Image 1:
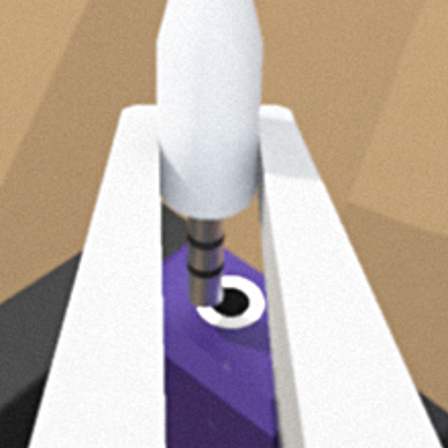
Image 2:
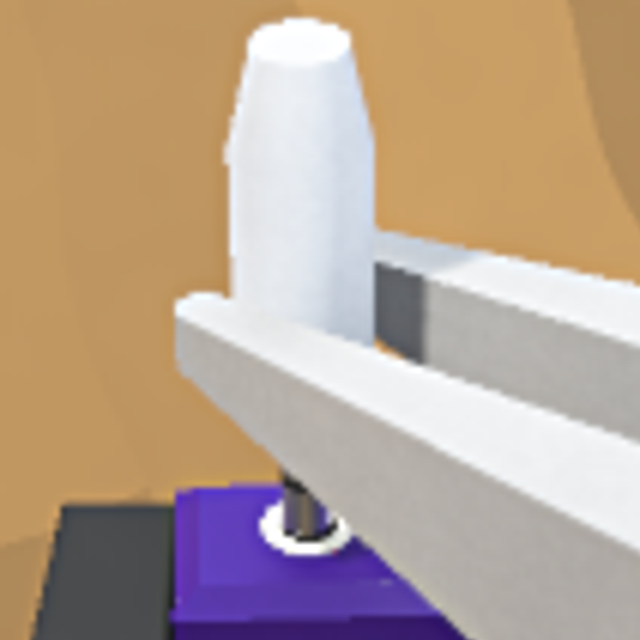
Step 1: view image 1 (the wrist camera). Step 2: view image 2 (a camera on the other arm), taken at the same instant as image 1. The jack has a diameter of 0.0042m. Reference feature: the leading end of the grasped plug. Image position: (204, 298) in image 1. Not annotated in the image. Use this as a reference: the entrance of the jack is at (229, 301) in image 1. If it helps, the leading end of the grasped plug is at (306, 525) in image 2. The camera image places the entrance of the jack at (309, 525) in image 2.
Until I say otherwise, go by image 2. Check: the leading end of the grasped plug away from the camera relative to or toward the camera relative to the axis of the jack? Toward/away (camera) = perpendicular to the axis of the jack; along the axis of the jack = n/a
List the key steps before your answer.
Image 2: tip at (306, 525), jack at (309, 525)
Image 1: tip at (204, 298), jack at (229, 301)
Let g be the gap along the axis, d the offset away from image 2's camera, and s the offset to the right in image 2
s ≈ -0.2 mm
In image 2 it looks 0.0 mm out along the axis: 0.79 g + 0.62 d = 0.0
In image 1 it looks -2.5 mm across the axis (right is positive): 0.66 d + 0.75 s = -2.5
Solving: g = 2.8 mm, d = -3.6 mm
Final answer: Toward
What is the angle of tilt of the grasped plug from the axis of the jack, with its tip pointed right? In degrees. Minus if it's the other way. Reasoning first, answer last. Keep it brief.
Tip at (306, 525)
30 mm back along its center line: (301, 141)
If it were straight, that would be at (301, 141)
The difference has a component of 0.9 px left
At about 16.12 px/mm, that's 0.9 / 16.12 = 0.1 mm
Its back end leans asin(0.1 / 30) = 0° that way
Final answer: 0
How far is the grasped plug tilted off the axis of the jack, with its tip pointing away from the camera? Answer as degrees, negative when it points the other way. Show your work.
If it were straight, the grasped plug would be seen about 52° from end-on
It's seen about 52° from end-on
Its back end leans 52 - 52 = 0°
Final answer: 0
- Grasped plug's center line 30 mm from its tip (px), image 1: (210, 40)
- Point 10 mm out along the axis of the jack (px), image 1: (232, 223)
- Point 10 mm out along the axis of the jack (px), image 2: (307, 410)
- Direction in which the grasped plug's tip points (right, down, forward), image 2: [0.01, 0.82, 0.58]
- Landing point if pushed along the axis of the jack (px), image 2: (306, 556)
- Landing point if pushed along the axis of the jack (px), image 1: (203, 319)
